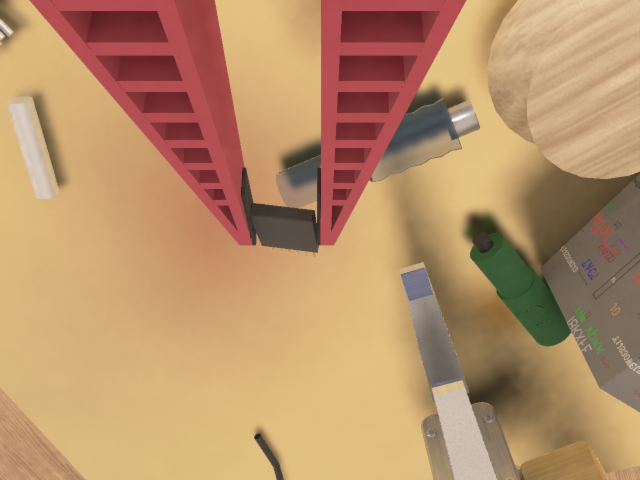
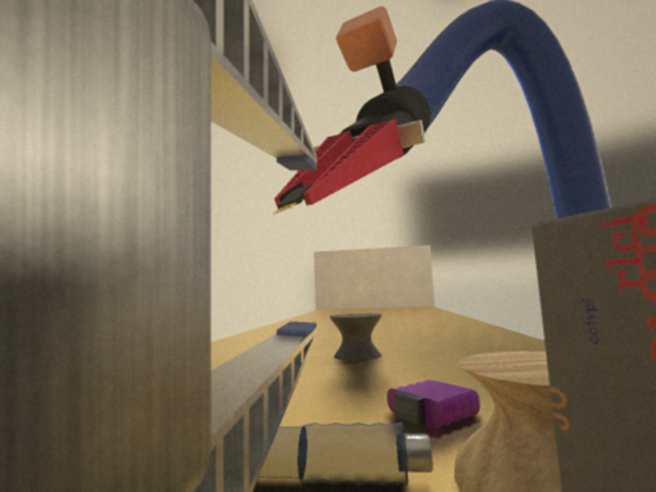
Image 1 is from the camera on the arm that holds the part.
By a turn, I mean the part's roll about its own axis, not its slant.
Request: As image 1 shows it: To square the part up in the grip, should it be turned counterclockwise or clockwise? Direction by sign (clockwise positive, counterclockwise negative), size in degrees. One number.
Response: -9

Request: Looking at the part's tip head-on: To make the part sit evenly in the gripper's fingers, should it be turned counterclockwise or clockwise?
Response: clockwise
